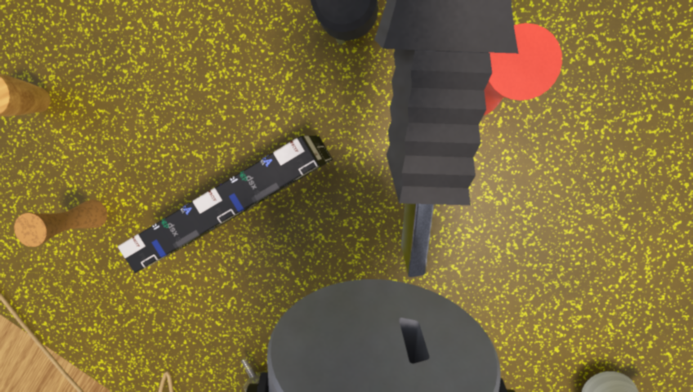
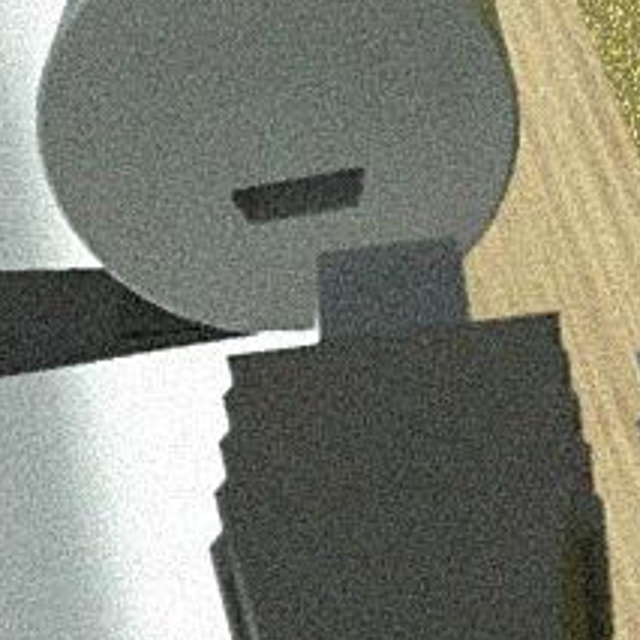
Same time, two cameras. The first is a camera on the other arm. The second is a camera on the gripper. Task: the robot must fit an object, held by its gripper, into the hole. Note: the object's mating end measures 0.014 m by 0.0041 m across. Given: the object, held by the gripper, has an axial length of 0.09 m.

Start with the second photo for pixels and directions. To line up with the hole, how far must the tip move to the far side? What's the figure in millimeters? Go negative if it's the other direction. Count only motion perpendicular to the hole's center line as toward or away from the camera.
+1
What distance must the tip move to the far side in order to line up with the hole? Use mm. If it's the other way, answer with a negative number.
+1
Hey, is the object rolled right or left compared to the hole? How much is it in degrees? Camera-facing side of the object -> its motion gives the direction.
3° right
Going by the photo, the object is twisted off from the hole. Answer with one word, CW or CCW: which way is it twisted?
CW
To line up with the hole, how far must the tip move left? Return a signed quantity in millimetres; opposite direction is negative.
+9
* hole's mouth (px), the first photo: (413, 339)
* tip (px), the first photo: (413, 261)
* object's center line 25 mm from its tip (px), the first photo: (424, 157)
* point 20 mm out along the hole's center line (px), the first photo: (423, 263)
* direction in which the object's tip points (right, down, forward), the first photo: [-0.04, 0.91, 0.40]
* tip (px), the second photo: (390, 260)
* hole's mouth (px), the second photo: (301, 197)
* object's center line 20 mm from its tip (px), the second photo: (399, 387)
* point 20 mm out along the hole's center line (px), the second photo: (300, 304)
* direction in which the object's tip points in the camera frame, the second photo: [-0.02, -0.48, 0.88]
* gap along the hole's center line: 15 mm
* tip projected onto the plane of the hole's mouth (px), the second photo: (384, 182)
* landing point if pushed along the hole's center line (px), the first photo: (407, 313)
